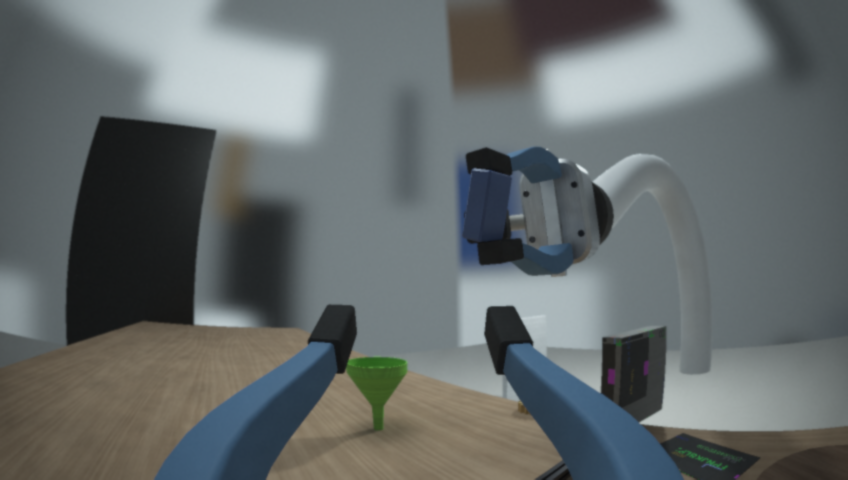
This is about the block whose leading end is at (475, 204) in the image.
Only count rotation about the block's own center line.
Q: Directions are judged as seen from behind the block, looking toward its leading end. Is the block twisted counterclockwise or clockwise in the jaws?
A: counterclockwise
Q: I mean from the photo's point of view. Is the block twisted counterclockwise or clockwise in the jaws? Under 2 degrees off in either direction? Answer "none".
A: clockwise
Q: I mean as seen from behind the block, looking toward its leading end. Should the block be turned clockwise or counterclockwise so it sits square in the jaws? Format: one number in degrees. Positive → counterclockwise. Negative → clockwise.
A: -19
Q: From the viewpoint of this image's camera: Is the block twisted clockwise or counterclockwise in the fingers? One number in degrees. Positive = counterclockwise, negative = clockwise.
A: -19
